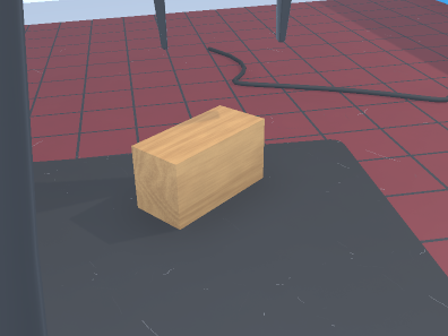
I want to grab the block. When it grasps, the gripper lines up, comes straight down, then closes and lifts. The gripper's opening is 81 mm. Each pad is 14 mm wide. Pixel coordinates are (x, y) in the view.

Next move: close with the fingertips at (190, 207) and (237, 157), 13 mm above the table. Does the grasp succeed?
No.
